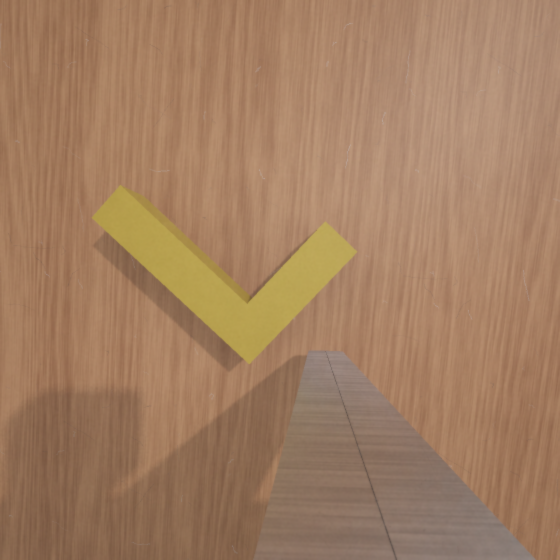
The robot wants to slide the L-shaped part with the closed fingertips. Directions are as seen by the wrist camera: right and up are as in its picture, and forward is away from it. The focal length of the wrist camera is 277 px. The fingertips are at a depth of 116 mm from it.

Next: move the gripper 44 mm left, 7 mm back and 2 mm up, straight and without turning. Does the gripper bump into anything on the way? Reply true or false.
true
